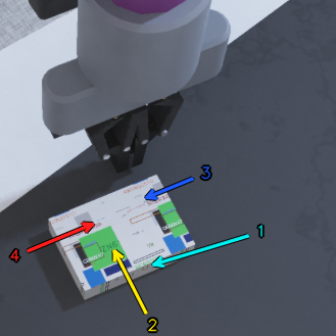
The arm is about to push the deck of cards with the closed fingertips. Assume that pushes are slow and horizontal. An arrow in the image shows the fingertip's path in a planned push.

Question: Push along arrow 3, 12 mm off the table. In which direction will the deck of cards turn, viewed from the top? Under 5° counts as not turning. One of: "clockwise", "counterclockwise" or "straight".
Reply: counterclockwise

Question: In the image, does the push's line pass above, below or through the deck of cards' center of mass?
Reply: Above it

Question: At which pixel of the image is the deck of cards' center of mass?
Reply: (120, 236)

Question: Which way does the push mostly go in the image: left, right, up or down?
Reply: left
